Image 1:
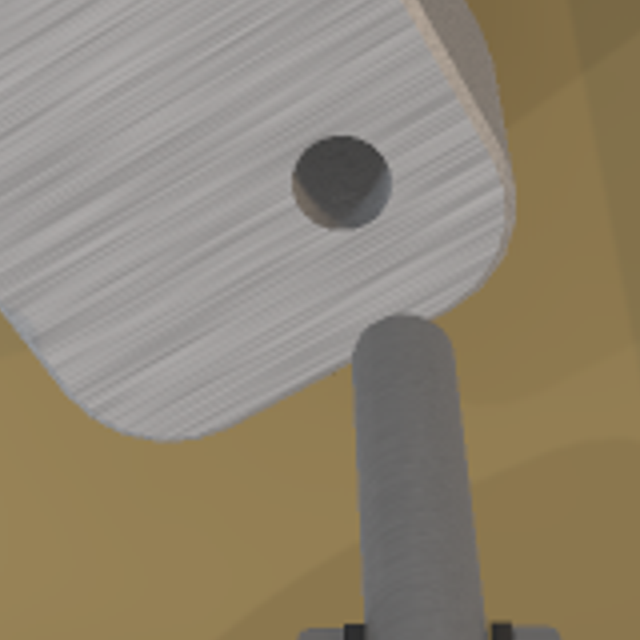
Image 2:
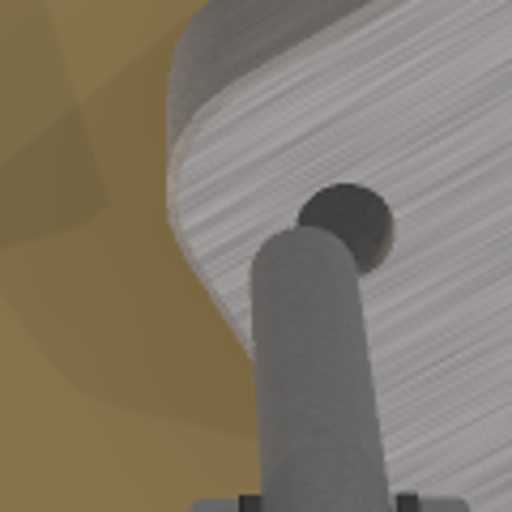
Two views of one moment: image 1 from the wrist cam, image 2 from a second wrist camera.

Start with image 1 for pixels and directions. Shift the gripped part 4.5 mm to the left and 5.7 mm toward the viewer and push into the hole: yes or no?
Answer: Yes. It's already straight, so go ahead.
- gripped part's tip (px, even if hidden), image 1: (402, 355)
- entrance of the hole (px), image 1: (341, 183)
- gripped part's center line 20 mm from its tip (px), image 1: (413, 479)
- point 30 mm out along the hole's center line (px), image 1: (349, 343)
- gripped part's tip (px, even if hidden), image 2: (303, 273)
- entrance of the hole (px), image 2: (345, 231)
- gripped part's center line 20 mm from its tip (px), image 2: (313, 377)
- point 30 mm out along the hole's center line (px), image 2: (365, 372)
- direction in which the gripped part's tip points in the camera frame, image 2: [-0.07, -0.57, 0.82]
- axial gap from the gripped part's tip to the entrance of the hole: 22.3 mm
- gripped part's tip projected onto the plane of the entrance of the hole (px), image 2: (293, 175)
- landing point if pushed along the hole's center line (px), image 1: (393, 238)
